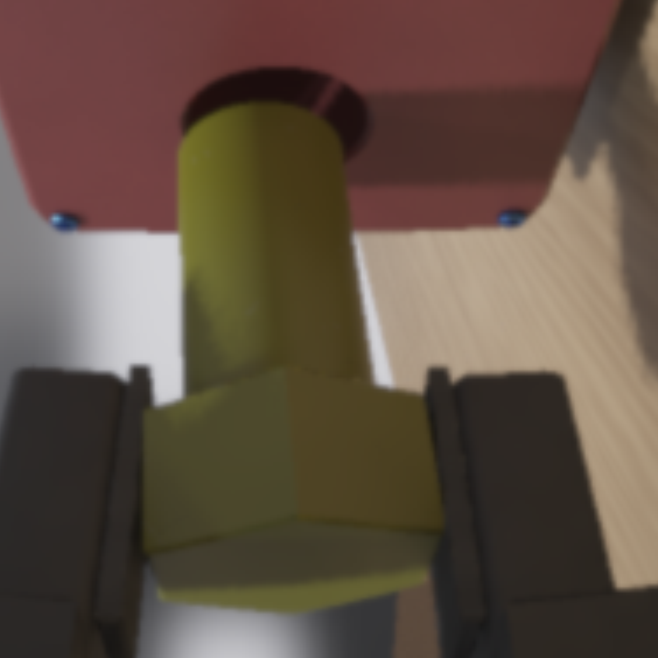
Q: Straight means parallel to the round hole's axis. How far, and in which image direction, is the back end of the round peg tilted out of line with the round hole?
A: 3° to the right

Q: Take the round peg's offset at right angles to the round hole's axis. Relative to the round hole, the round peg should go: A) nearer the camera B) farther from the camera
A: A

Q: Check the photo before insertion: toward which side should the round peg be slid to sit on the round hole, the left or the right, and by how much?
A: The right, 2.3 mm

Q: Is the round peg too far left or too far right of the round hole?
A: left

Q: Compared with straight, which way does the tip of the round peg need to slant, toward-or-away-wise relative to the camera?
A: Toward the camera
